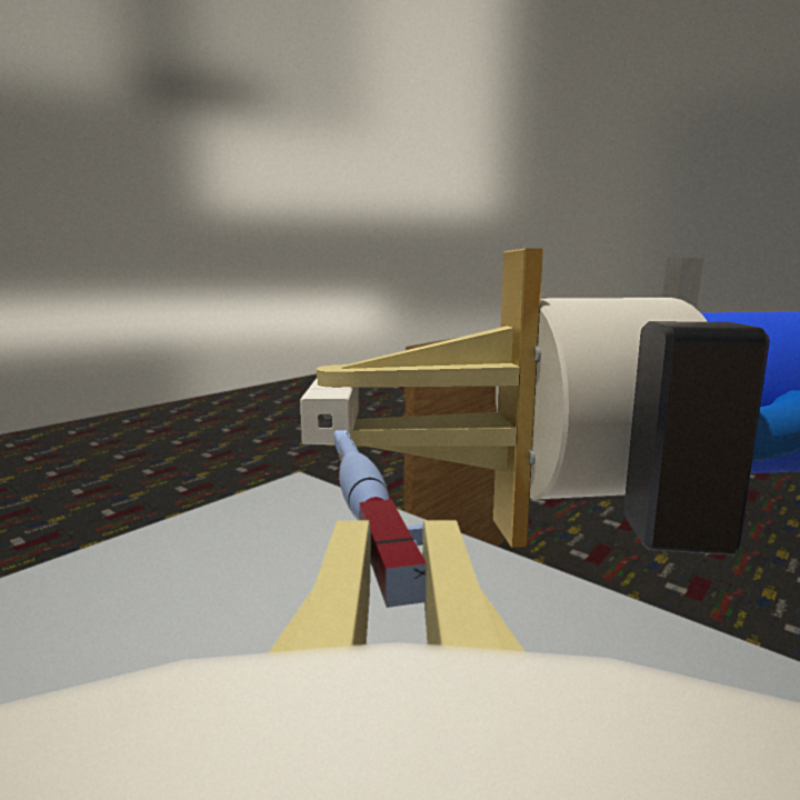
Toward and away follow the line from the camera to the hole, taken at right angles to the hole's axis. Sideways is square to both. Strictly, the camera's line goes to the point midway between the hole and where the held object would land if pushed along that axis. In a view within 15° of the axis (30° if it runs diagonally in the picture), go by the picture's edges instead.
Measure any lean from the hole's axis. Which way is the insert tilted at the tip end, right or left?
Left

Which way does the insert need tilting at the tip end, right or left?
Right

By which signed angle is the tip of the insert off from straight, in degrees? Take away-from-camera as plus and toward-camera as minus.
+5°

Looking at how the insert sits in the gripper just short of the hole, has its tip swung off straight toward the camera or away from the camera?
Its tip has swung 5° away from the camera.

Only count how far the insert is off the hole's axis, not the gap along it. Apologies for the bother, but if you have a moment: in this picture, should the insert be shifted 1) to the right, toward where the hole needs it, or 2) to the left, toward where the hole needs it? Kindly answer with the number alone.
2

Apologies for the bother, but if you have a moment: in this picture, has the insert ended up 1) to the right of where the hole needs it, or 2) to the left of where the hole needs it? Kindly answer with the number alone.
1
